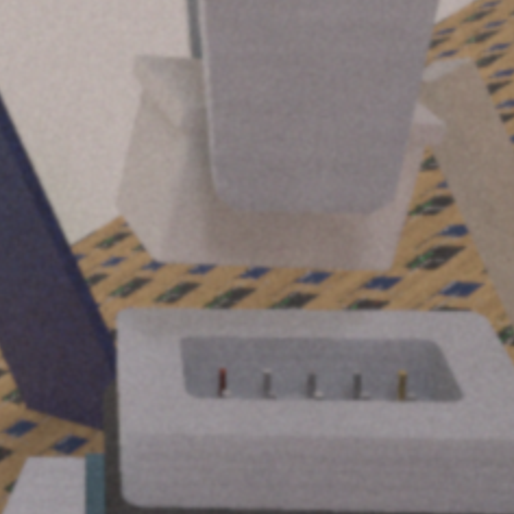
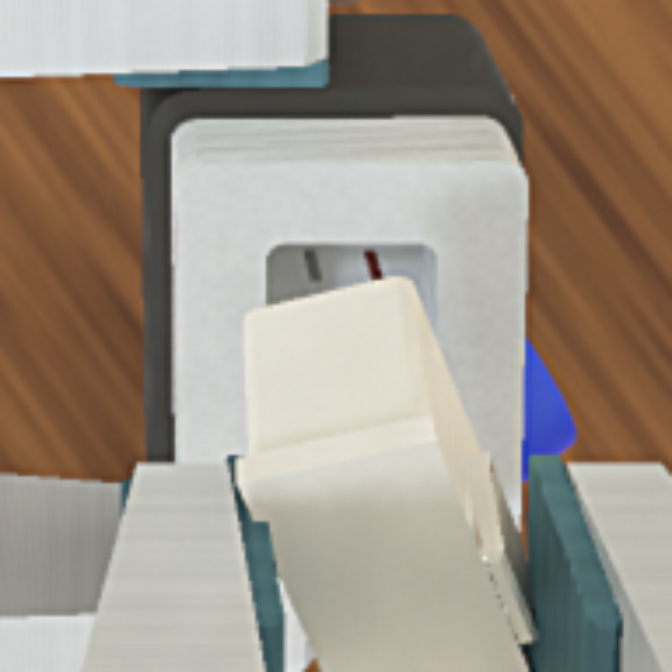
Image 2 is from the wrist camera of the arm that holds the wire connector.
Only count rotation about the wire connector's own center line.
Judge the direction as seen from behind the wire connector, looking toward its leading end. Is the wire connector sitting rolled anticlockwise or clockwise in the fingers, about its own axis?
anticlockwise

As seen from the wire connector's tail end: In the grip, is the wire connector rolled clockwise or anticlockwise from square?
anticlockwise

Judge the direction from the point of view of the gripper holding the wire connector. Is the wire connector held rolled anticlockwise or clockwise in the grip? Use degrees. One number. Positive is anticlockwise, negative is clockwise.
20

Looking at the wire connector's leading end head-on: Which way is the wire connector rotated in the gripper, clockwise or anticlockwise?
clockwise

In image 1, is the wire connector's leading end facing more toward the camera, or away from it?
away
